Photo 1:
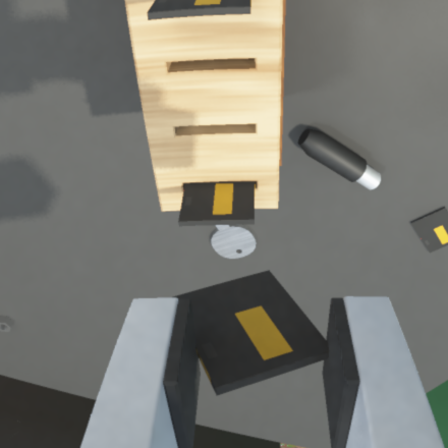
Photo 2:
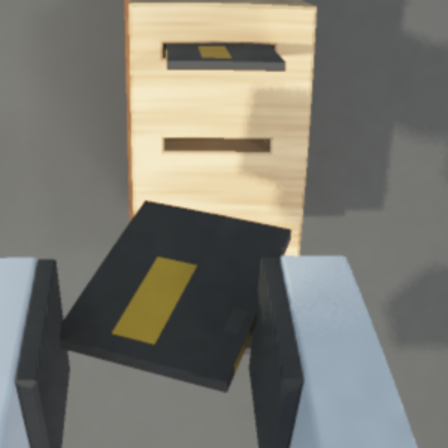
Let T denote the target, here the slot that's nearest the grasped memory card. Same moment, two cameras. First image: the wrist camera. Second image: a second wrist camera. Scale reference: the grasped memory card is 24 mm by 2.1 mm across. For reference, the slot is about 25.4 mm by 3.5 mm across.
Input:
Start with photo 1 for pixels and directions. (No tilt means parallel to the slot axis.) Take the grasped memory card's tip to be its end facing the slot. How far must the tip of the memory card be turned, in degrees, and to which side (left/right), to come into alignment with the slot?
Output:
19.7 degrees, right
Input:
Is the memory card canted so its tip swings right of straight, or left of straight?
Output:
Left
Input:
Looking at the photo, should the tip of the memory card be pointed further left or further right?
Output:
It should be pointed further right.
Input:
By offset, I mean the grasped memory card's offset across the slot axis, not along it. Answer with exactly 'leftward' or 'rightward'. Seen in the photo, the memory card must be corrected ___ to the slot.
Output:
leftward
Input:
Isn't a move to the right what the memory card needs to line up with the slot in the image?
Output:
No
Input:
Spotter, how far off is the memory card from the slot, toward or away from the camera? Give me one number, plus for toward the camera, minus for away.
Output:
-5.2 mm
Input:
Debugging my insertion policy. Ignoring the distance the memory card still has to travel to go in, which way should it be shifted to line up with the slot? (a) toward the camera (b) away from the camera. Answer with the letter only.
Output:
a
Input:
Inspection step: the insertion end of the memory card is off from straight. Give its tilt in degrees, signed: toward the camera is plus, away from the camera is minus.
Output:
-18.9°
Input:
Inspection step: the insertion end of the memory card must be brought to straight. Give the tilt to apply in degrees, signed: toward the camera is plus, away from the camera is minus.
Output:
18.9°
